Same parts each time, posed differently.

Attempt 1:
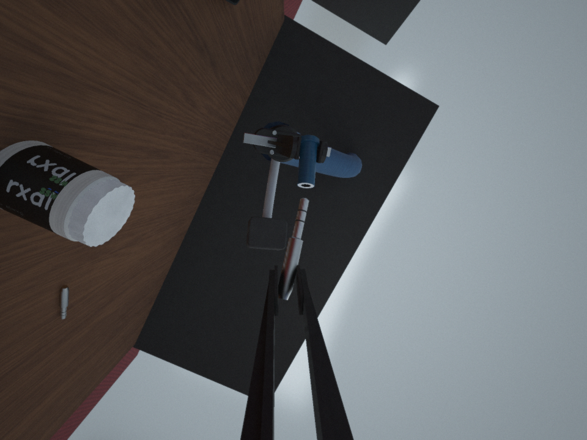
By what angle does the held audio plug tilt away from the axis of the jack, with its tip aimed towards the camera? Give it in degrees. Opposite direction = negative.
-3
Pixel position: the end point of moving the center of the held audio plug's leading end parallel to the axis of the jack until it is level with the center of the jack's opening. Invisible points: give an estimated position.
[305, 186]
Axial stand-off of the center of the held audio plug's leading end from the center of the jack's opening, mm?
9.4 mm

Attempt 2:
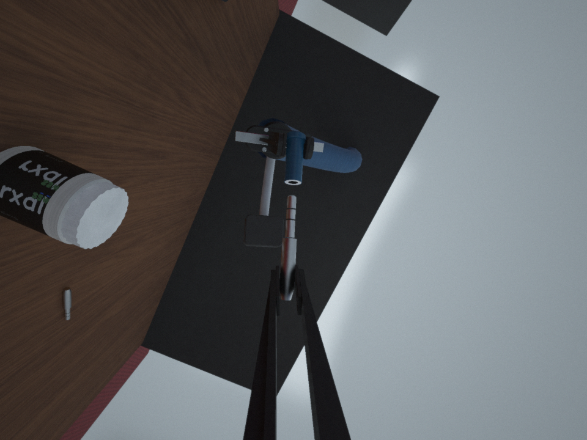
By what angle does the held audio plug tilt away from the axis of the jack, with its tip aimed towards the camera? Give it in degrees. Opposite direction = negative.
1
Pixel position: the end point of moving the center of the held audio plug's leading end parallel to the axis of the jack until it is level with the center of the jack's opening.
[292, 181]
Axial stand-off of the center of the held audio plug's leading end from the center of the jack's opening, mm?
10.3 mm

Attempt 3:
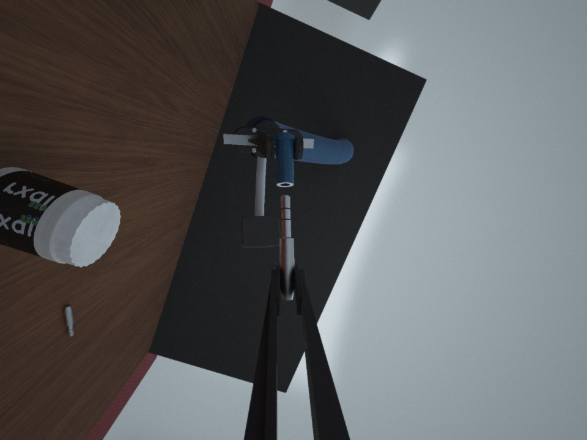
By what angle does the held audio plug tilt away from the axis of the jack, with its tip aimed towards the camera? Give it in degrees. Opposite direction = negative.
0
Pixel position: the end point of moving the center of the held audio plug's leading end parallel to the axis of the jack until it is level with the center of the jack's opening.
[285, 184]
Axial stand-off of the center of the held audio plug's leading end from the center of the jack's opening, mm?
7.9 mm

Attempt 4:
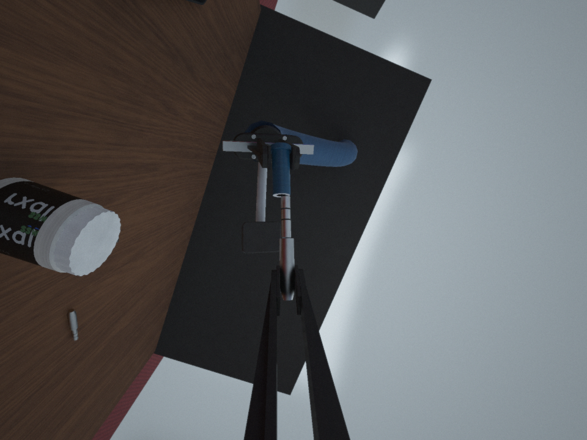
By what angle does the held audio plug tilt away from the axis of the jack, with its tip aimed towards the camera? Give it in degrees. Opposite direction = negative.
0
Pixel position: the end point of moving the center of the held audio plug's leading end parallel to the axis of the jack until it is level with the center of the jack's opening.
[285, 195]
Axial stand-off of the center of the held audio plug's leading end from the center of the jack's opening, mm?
0.2 mm

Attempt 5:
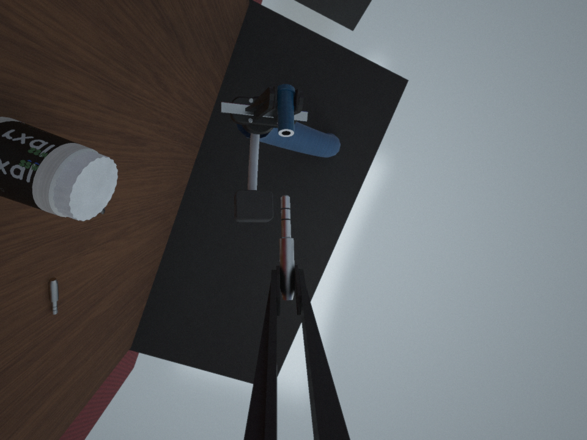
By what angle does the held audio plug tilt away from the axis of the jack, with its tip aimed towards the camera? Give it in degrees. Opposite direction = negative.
0
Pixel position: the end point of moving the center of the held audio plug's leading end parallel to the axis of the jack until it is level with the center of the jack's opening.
[283, 130]
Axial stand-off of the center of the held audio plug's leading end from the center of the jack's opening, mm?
49.4 mm

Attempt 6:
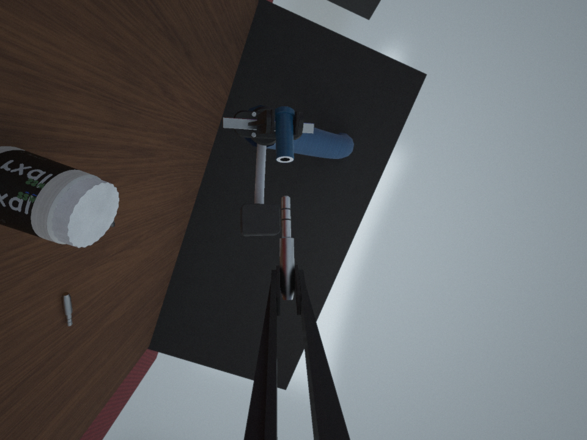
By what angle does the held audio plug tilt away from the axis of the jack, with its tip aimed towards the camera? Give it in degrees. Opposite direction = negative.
-3
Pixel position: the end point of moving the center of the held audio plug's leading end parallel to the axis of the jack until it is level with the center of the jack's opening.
[284, 163]
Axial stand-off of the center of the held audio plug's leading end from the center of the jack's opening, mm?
24.5 mm

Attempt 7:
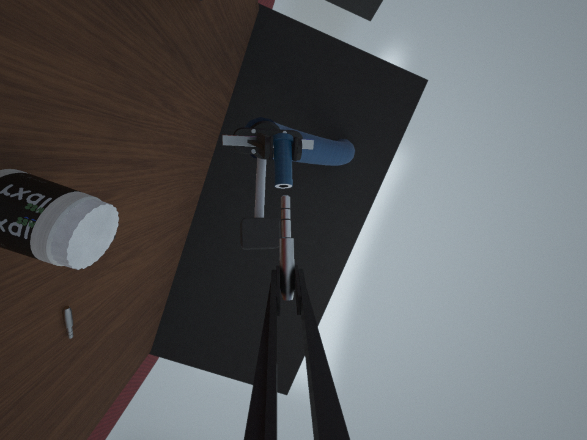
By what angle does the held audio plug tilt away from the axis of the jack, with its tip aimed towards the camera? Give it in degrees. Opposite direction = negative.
0
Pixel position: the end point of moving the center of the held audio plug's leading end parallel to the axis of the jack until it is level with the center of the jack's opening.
[285, 187]
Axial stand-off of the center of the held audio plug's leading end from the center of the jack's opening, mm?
6.1 mm
